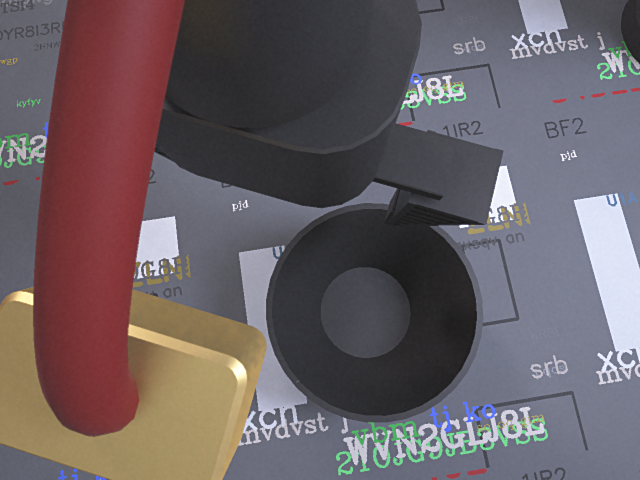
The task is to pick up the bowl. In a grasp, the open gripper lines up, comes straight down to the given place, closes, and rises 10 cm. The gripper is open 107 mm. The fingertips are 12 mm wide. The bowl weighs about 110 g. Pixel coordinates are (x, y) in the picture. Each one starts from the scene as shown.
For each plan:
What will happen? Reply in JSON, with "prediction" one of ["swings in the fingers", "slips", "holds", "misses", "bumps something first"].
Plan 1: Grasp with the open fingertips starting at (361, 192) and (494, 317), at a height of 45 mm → {"prediction": "slips"}
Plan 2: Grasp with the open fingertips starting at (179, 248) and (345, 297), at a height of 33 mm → {"prediction": "swings in the fingers"}
